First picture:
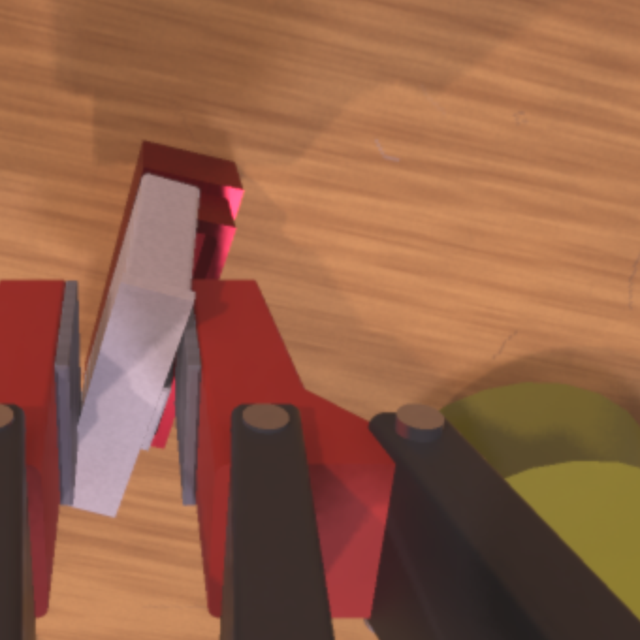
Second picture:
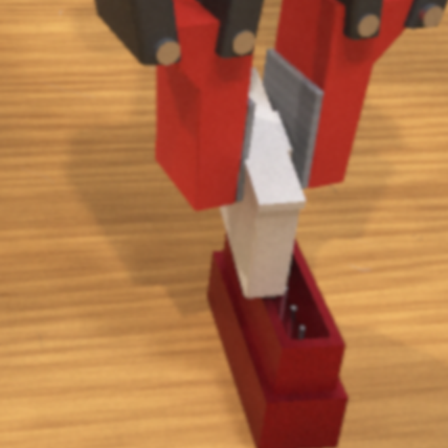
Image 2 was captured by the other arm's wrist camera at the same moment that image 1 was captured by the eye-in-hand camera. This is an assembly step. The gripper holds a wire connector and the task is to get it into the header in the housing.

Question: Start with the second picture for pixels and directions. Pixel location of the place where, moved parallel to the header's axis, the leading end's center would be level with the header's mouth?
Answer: (241, 243)
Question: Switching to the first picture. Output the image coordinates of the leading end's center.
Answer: (138, 286)
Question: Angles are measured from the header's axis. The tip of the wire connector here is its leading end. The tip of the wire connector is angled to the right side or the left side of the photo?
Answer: It is angled to the right side.
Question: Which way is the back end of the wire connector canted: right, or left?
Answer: It's canted left.
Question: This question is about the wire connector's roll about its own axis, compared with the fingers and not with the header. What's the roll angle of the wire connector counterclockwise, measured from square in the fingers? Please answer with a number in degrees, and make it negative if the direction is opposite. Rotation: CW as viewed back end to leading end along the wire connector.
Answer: -14
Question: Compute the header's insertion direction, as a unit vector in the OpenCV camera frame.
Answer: [0.00, -0.48, 0.88]
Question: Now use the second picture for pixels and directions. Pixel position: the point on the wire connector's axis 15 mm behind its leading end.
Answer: (250, 178)
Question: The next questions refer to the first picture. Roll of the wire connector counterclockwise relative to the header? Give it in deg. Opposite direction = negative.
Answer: -1
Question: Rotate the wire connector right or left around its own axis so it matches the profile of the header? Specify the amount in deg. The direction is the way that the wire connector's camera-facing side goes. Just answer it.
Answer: 1° left
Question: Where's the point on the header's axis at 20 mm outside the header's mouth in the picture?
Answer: (163, 404)
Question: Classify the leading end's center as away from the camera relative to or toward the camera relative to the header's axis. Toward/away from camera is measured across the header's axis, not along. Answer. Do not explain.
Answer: toward
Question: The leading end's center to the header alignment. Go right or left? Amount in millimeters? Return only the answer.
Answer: 3.0 mm right
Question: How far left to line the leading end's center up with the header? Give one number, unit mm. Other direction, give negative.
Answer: -3.0
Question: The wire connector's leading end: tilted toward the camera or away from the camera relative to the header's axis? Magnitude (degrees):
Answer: 8° toward
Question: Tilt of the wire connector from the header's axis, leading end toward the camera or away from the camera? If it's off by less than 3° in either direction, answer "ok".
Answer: toward
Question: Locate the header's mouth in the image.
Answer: (159, 337)
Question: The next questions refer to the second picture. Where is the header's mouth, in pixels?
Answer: (282, 273)
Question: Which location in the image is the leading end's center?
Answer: (244, 226)
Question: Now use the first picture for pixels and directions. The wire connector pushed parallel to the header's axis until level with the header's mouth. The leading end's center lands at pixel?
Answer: (138, 273)
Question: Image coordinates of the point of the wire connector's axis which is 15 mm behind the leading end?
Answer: (128, 346)
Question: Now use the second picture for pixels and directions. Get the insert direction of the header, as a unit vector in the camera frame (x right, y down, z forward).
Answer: [-0.05, 0.88, 0.47]
